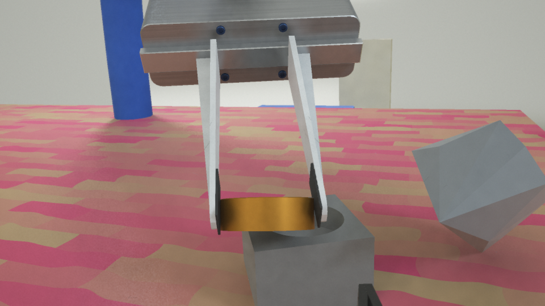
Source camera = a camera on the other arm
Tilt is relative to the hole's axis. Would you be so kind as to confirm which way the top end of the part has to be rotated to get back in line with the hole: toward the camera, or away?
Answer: Toward
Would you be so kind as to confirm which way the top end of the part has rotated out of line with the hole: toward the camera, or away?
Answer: Away
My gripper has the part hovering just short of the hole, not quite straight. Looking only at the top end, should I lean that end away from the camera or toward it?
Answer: Toward the camera.
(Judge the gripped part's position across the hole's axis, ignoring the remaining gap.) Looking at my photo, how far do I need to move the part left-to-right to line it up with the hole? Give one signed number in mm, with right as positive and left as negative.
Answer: +15.5 mm
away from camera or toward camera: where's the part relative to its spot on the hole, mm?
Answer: toward camera, 30.5 mm
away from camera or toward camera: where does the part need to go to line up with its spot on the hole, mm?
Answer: away from camera, 30.5 mm
